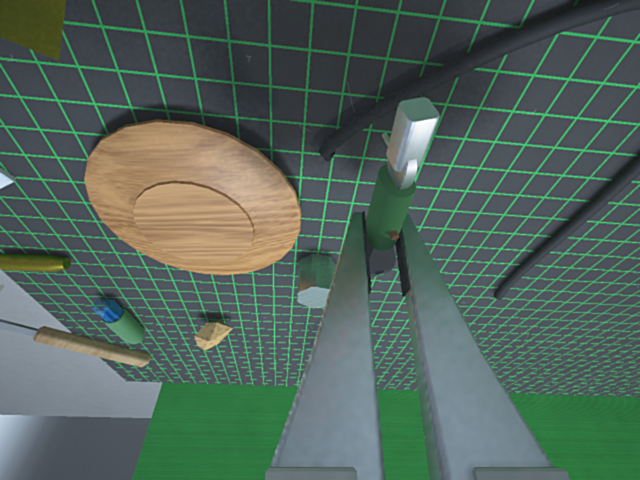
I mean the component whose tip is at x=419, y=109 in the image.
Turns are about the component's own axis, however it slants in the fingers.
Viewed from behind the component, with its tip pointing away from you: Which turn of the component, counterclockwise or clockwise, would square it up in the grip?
Counterclockwise
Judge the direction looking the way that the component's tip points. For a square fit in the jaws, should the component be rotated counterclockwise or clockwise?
Counterclockwise
